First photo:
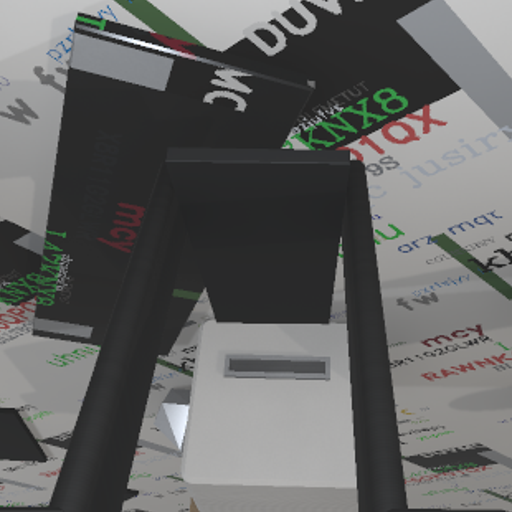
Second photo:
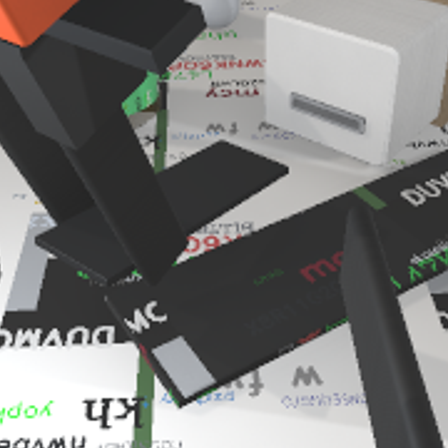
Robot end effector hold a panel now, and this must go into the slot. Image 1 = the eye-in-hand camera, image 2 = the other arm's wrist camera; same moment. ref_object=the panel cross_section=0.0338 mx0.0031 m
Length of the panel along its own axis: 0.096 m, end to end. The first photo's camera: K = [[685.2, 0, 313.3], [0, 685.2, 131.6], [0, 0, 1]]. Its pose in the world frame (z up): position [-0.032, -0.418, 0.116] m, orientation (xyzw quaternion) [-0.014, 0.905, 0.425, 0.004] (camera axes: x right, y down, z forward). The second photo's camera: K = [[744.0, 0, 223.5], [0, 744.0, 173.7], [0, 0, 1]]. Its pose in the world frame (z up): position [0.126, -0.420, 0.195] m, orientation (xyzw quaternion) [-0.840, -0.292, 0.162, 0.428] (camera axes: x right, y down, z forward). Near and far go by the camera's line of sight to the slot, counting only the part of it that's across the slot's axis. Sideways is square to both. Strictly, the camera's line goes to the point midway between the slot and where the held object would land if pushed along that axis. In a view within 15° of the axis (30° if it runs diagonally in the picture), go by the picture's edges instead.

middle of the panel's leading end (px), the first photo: [273, 318]
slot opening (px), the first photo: [277, 366]
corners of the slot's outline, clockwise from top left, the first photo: [229, 358], [325, 361], [325, 373], [228, 371]
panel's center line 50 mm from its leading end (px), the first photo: [267, 253]
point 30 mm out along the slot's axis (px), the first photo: [275, 332]
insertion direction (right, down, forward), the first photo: [-0.02, 0.64, 0.77]
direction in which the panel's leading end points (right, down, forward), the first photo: [-0.02, 0.54, 0.84]
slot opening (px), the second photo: [325, 113]
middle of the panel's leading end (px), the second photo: [254, 155]
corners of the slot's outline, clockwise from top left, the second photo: [293, 97], [360, 121], [359, 130], [292, 106]
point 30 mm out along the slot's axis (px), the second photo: [286, 142]
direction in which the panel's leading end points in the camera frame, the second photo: [0.63, -0.36, 0.69]
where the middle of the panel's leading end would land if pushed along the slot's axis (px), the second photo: [326, 102]
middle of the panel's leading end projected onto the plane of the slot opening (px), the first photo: [276, 381]
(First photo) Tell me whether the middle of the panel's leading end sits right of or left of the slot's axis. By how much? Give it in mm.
left, 0.6 mm
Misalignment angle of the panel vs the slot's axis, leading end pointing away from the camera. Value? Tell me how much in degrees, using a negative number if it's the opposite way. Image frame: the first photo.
7
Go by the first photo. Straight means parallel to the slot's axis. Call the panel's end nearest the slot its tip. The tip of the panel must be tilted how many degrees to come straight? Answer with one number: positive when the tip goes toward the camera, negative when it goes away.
+7°
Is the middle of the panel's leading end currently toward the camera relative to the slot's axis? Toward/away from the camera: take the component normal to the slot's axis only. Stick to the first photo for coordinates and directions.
yes
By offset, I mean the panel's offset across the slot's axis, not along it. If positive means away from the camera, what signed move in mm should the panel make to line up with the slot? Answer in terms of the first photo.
+5.6 mm
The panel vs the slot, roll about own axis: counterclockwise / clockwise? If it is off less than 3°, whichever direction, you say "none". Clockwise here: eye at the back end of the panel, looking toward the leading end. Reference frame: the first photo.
none
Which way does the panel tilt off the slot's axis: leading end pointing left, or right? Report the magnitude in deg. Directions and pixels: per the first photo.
right, 1°
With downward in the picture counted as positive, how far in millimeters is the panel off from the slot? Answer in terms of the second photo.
-3.7 mm
